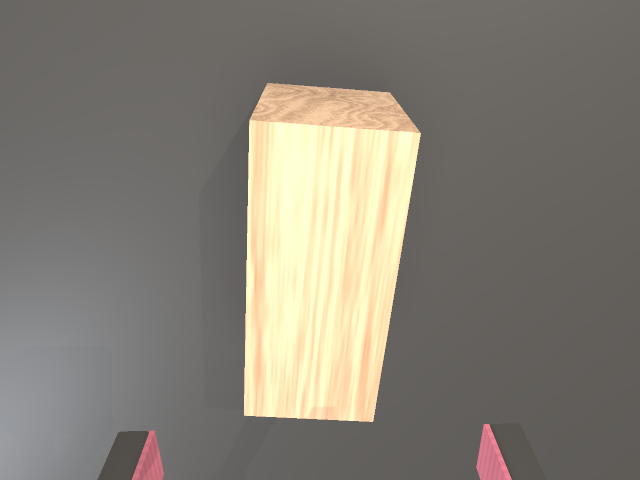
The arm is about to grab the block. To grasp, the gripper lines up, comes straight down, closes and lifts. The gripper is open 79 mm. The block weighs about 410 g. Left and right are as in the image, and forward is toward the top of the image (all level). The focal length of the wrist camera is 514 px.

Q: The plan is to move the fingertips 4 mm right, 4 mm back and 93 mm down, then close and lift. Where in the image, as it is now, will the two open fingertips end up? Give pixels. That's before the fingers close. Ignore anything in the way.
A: (231, 278) and (422, 274)

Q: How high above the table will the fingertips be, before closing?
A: 78 mm

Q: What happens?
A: It's held firmly, and lifts cleanly.

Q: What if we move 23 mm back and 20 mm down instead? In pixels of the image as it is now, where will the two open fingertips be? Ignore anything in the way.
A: (188, 451) and (449, 445)
